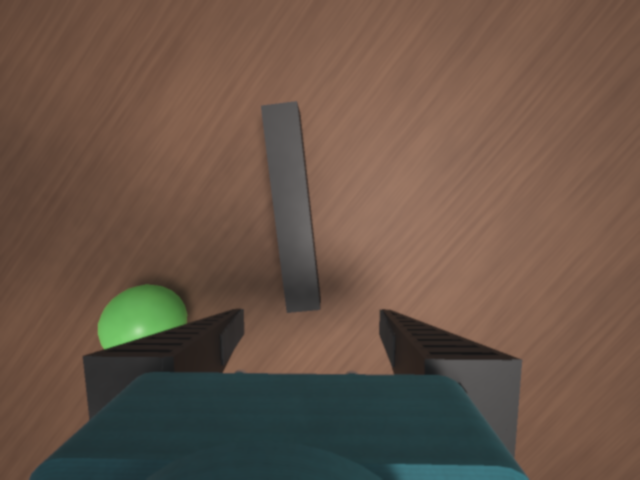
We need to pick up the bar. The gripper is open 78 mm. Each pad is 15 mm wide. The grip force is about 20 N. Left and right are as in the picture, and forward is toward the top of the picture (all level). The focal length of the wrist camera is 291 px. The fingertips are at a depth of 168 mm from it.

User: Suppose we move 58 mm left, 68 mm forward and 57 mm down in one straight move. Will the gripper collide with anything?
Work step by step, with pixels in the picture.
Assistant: Path of the gripper's tip: (311, 321) to (238, 203)
Height above the table: 78 mm to 21 mm
After 96 mm, a finger hits the bar at (298, 202).
Answer: Yes.
